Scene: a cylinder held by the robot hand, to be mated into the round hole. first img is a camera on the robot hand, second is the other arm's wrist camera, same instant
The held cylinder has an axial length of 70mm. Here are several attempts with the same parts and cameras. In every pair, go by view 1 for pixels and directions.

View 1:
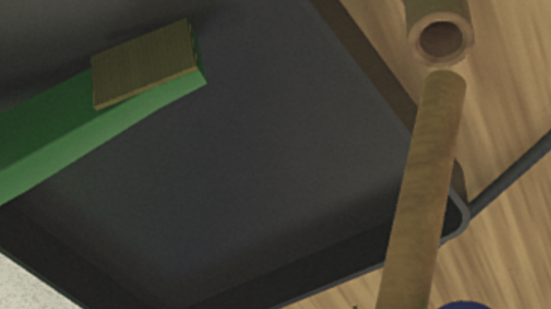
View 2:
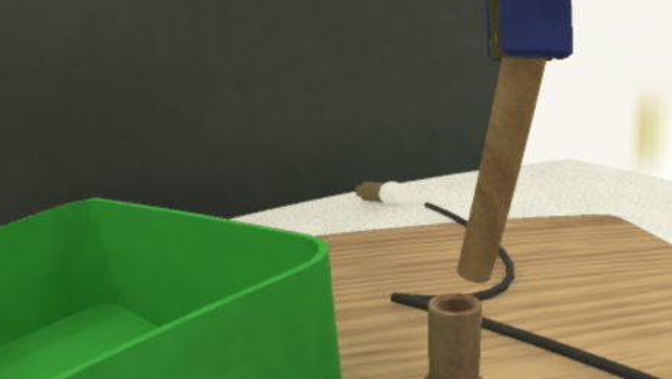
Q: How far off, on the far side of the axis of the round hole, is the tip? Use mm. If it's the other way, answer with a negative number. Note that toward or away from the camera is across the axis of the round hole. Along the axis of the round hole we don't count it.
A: 5

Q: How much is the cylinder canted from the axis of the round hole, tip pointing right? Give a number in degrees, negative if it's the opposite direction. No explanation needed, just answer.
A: 14.6
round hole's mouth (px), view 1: [441, 41]
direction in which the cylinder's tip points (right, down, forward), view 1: [0.19, -0.81, 0.55]

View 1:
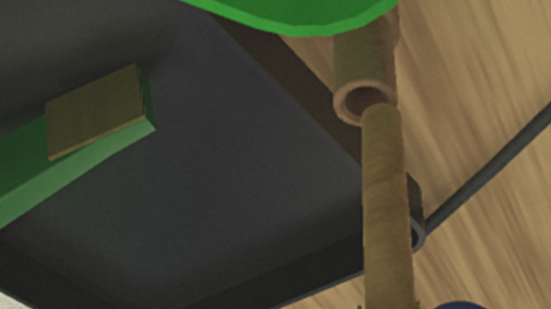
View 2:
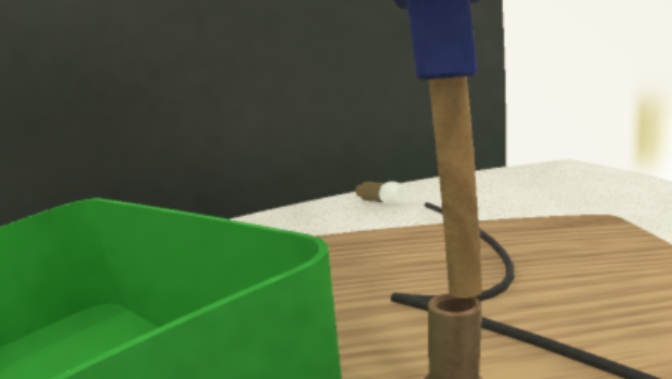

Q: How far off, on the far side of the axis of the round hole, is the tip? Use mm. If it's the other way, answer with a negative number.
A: 3

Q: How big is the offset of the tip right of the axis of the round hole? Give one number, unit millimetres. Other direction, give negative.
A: 4

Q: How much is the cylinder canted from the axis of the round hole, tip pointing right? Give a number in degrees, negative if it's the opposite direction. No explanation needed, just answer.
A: 0.4
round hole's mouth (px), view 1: [365, 104]
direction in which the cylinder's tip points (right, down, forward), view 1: [-0.03, -0.70, 0.72]

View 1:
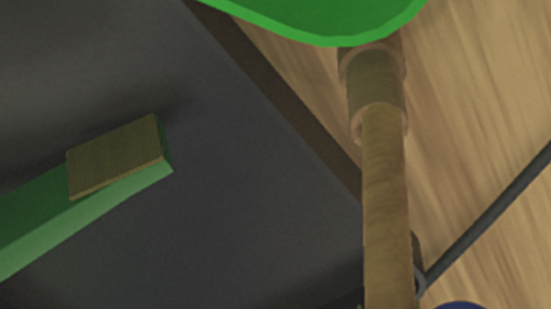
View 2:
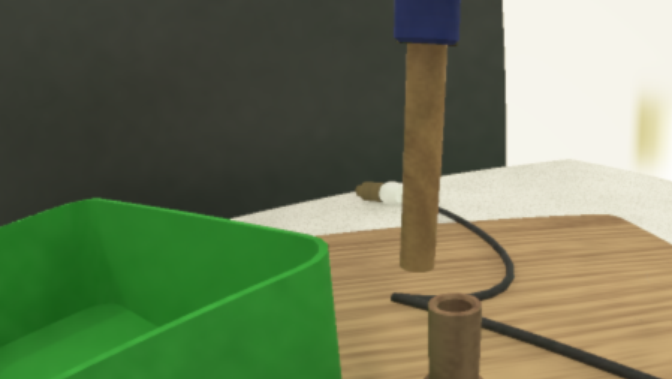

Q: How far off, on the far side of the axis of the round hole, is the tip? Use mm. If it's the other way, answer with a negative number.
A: -10

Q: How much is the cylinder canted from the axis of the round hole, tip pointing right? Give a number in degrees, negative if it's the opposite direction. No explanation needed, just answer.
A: 3.0
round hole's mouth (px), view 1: [379, 128]
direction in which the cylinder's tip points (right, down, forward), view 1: [-0.03, -0.70, 0.72]
